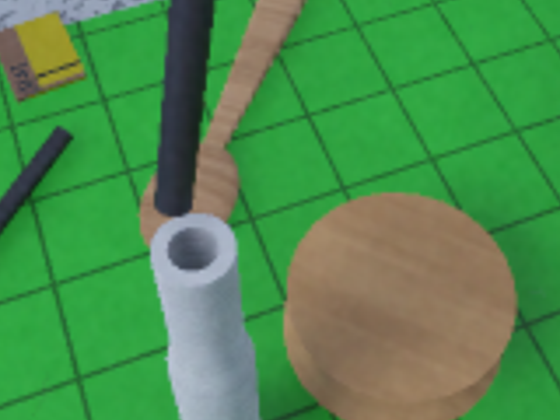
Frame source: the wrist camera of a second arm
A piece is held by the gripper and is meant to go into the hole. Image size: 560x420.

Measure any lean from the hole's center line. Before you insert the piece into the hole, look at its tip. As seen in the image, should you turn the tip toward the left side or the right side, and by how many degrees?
The right side, 11.7 degrees
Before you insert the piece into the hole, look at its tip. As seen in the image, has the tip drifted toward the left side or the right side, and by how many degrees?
The left side, 11.7 degrees
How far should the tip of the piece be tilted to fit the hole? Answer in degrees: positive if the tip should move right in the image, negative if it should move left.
+11.7°
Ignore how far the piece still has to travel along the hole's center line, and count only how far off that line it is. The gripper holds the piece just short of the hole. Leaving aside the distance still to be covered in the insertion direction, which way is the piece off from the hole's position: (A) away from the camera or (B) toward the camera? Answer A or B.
A
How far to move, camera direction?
8 mm toward the camera.
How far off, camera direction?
8 mm too far from the camera.
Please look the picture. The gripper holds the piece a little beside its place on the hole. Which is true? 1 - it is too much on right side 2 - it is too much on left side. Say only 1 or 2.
2
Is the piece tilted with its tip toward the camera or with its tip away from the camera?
It's tilted 12.5° with its tip toward the camera.
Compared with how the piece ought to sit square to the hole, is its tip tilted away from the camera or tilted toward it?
Toward it
